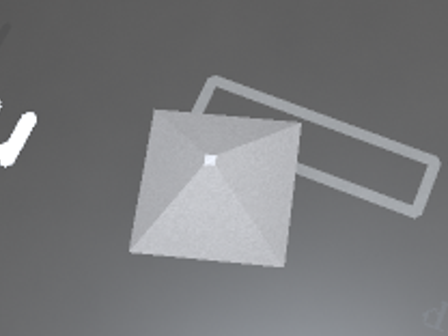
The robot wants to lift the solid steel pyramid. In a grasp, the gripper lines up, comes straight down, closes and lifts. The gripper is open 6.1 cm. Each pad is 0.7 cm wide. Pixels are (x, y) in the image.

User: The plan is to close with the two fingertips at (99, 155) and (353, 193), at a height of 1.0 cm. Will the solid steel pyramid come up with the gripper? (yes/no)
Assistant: no
